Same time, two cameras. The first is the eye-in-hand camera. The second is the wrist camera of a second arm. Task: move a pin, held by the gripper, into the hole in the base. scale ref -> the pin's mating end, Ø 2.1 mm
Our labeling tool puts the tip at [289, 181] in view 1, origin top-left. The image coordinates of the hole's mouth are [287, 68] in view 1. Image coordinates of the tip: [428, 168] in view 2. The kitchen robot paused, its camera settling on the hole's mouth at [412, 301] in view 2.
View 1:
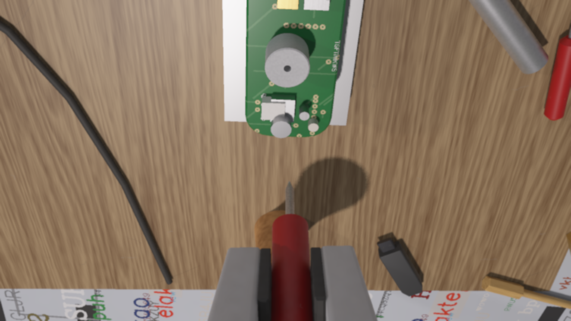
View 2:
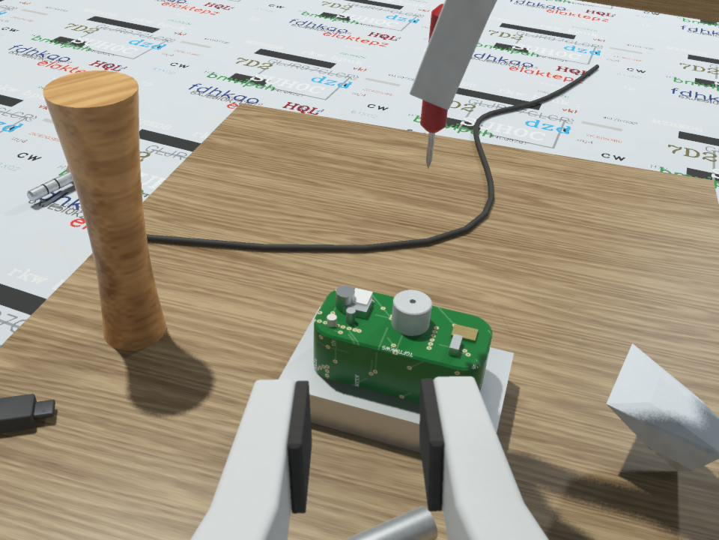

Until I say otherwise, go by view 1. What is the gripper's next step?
It's lined up and straight, so push it straight in.
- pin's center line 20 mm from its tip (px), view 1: [290, 240]
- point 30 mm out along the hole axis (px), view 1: [288, 121]
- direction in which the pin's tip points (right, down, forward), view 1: [-0.01, -0.62, 0.79]
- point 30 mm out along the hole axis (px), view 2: [420, 234]
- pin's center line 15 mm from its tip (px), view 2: [432, 126]
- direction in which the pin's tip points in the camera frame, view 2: [-0.04, 0.80, 0.60]
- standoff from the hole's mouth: 56.3 mm
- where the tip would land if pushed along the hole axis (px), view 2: [412, 301]
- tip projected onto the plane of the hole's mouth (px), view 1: [287, 68]
